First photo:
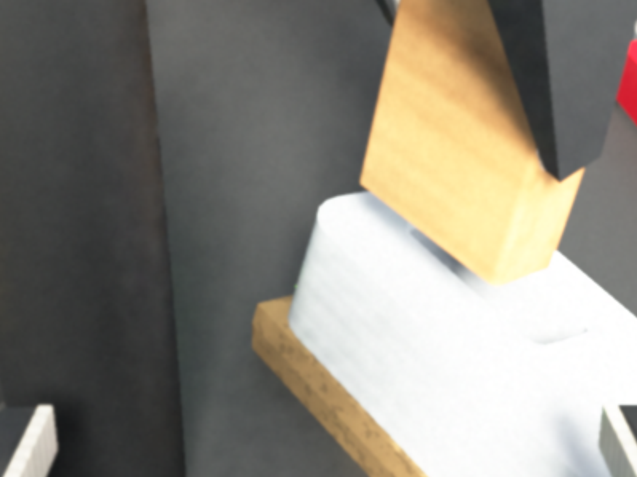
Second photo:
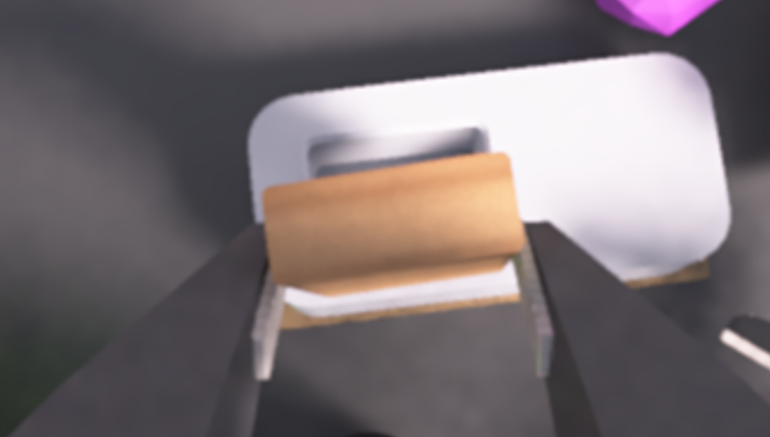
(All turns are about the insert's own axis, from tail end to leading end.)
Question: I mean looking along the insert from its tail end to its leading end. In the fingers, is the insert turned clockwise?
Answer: No
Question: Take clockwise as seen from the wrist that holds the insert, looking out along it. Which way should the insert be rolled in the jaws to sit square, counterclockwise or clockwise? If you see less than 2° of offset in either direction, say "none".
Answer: Clockwise
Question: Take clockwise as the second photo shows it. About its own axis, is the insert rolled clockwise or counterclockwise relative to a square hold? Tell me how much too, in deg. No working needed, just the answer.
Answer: Counterclockwise, 8°
